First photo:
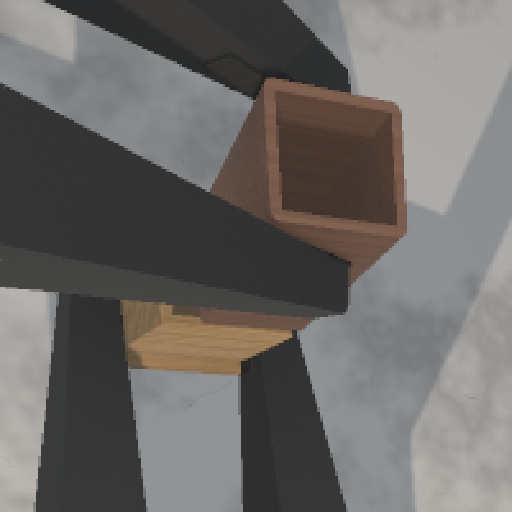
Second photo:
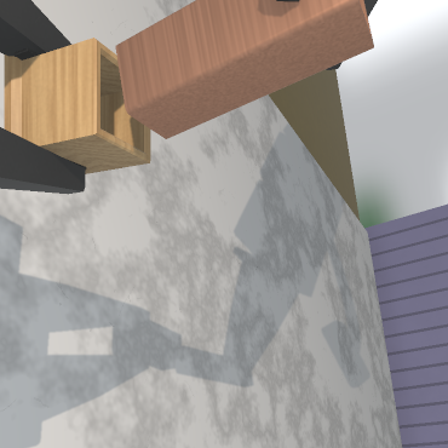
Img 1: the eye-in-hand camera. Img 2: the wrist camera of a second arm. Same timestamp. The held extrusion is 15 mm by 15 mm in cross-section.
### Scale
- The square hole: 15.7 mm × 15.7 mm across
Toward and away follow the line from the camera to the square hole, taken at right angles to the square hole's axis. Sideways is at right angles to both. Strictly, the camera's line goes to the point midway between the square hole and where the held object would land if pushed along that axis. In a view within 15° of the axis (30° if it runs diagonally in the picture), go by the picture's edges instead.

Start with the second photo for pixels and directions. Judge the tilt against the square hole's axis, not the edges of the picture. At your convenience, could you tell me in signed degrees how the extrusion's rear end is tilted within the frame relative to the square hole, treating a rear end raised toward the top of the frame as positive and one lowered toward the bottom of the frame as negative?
+10.3°

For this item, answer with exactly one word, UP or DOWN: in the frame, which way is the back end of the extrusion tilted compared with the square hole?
UP

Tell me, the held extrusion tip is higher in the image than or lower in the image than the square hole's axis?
Higher

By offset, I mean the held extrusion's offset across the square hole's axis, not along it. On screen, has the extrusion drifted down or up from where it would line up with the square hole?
Up

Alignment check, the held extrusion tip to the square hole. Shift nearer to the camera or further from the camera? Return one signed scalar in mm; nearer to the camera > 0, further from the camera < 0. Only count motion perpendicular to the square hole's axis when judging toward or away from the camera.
-3.5

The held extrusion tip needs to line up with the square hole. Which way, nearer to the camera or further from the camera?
Further

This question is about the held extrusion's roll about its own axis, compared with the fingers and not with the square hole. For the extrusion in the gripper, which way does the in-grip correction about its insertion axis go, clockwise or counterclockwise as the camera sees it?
clockwise

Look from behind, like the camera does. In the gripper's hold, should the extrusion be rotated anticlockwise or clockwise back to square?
It should be rotated clockwise by 3.7 degrees.

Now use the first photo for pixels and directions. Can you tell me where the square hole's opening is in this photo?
(224, 263)

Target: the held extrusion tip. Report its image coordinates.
(251, 275)

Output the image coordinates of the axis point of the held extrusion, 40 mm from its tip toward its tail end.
(323, 178)

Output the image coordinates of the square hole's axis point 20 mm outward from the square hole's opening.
(282, 224)

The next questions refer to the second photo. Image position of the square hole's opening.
(125, 105)

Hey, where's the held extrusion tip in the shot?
(143, 94)

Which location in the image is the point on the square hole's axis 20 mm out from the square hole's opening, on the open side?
(204, 86)

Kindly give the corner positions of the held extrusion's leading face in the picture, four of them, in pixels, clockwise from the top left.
(114, 42), (157, 78), (168, 140), (125, 112)

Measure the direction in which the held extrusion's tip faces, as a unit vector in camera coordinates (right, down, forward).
[-0.88, 0.20, 0.42]

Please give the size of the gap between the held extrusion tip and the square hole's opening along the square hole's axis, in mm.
7.2 mm

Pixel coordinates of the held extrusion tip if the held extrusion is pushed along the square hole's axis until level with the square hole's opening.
(115, 101)

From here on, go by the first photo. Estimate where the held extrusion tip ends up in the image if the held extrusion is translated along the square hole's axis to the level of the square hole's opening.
(231, 287)
